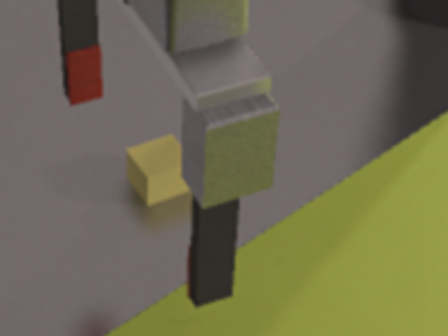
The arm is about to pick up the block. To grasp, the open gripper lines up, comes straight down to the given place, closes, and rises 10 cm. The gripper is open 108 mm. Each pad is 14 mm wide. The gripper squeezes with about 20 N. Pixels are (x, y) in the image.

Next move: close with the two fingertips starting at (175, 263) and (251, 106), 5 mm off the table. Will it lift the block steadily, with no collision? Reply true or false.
false
